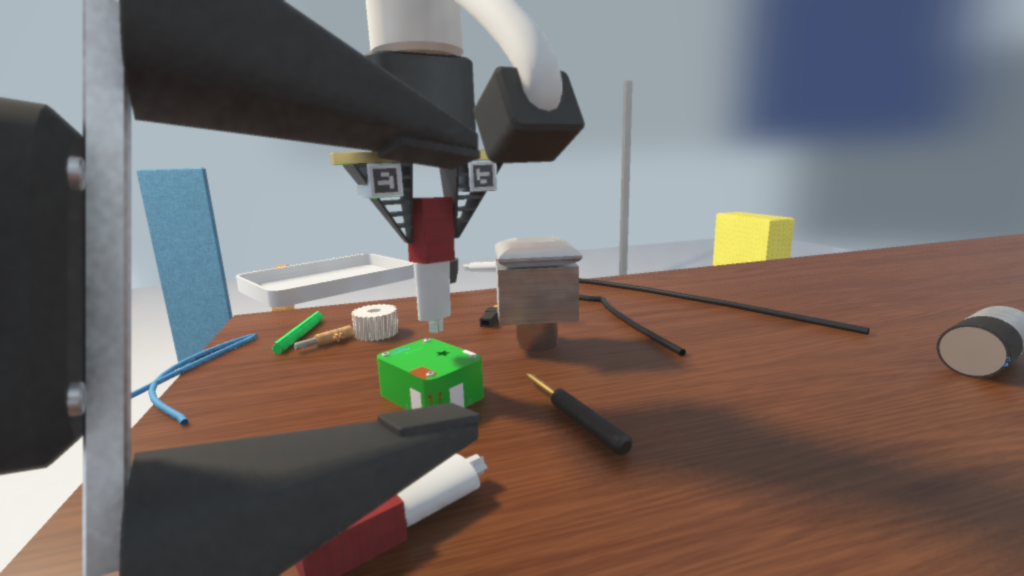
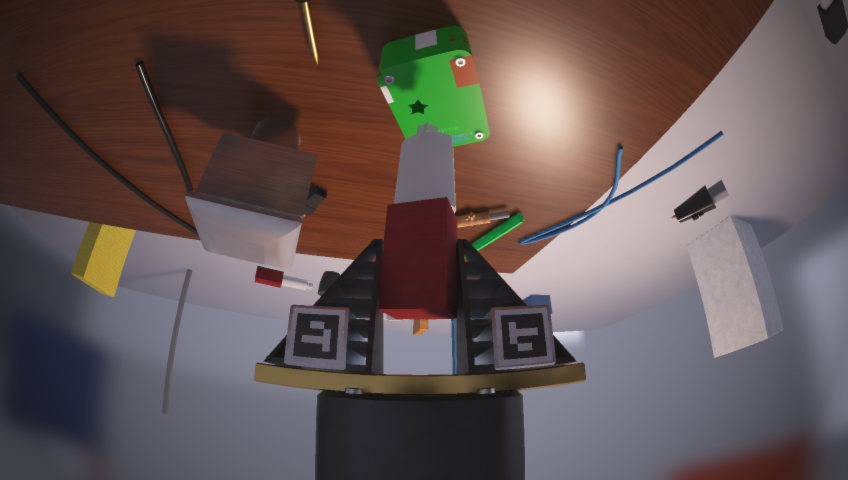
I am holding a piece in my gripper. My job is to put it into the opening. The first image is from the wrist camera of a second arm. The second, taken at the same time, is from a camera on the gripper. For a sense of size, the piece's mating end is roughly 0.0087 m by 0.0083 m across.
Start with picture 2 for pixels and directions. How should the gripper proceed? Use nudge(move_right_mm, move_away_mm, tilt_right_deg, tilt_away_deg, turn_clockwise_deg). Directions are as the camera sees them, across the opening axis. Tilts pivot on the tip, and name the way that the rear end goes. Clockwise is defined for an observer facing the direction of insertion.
nudge(-4.2, 1.1, 3, -3, 0)

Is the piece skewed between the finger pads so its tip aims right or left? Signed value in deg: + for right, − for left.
+3
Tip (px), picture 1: [435, 331]
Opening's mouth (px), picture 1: [443, 353]
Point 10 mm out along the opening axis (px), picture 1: [442, 337]
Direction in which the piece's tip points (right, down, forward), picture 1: [0.02, 0.98, 0.18]
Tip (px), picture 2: [427, 127]
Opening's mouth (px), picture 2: [417, 107]
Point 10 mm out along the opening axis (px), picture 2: [417, 121]
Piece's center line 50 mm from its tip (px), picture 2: [422, 233]
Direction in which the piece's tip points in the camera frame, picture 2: [0.05, -0.89, 0.45]
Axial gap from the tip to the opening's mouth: 15.4 mm
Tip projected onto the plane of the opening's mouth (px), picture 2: [427, 105]
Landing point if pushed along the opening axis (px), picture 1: [437, 355]
